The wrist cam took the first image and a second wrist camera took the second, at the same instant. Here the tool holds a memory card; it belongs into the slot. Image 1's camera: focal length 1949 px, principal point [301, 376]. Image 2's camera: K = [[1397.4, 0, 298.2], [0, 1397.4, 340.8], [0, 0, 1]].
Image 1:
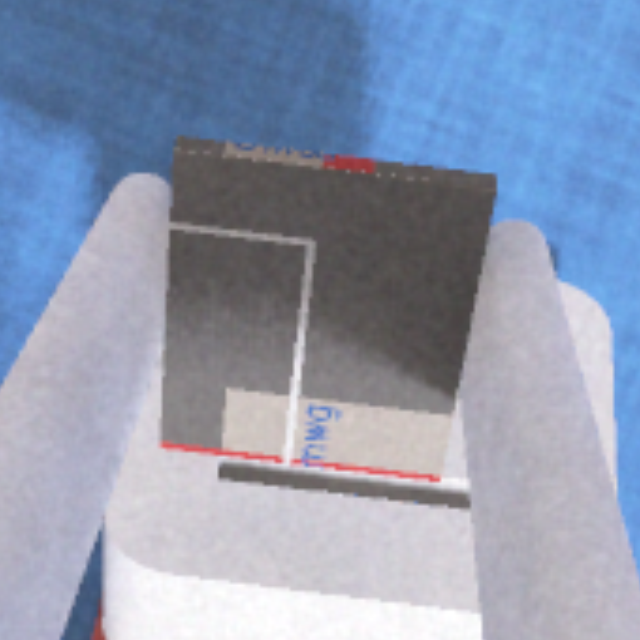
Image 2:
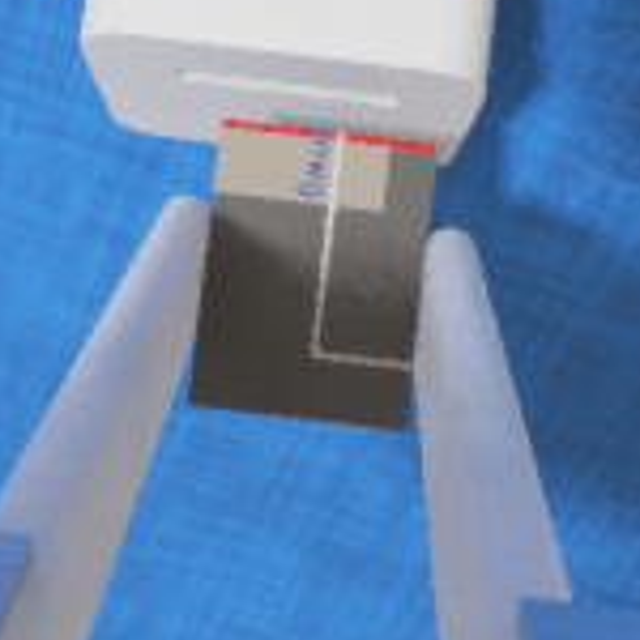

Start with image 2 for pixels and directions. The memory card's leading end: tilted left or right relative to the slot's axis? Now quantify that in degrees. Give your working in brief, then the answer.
Leading end at [330, 133]
30 mm back along its center line: [298, 400]
If it were straight, that would be at [297, 400]
The difference has a component of 1.0 px right
At about 9.16 px/mm, that's 1.0 / 9.16 = 0.1 mm
Its tail end leans asin(0.1 / 30) = 0° that way
=> 0 deg

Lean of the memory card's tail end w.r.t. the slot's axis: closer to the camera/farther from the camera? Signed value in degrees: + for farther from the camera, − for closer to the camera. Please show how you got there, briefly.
If it were straight, the memory card would be seen about 76° from end-on
It's seen about 76° from end-on
Its tail end leans 76 - 76 = 0°
=> 0

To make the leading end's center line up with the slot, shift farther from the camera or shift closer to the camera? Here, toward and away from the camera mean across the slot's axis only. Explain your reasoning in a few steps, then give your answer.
Image 2: leading end at [330, 133], slot at [288, 88]
Image 1: leading end at [300, 457], slot at [359, 481]
Let g be the gap along the axis, d the offset away from image 2's camera, and s the offset to the right in image 2
s ≈ 5.3 mm
In image 2 it looks 4.3 mm out along the axis: 0.96 g + 0.28 d = 4.3
In image 1 it looks 1.2 mm out along the axis: 0.67 g + 0.74 d - 0.02 s = 1.2
Solving: g = 5.4 mm, d = -3.1 mm
=> Farther

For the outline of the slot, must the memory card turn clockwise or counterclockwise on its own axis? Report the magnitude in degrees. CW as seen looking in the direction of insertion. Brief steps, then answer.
Across its leading end, its midline runs from [223, 120] to [437, 146]
Matched to the slot, that would run from [223, 120] to [437, 146]
So it's rolled about 0°
=> 0 deg
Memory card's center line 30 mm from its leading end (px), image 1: [333, 183]
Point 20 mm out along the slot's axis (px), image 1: [385, 316]
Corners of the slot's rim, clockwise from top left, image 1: [221, 451], [499, 486], [499, 511], [217, 476]
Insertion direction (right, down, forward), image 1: [-0.08, 0.71, 0.70]
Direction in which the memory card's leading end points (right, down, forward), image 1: [-0.08, 0.71, 0.70]
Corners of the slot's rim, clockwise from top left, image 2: [178, 71], [398, 98], [395, 105], [180, 79]
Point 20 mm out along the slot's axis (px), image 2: [266, 260]
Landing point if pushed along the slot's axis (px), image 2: [336, 86]
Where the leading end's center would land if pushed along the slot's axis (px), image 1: [295, 499]

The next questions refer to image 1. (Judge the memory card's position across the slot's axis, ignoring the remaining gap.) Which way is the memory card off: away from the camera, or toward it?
toward

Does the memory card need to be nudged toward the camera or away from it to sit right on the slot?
Away from it
